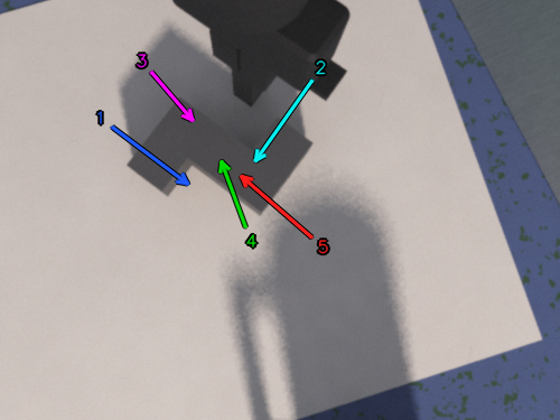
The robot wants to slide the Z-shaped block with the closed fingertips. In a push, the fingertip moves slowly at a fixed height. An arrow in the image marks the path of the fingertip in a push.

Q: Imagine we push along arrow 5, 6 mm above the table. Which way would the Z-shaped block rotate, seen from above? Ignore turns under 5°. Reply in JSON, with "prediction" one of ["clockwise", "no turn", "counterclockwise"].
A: {"prediction": "no turn"}
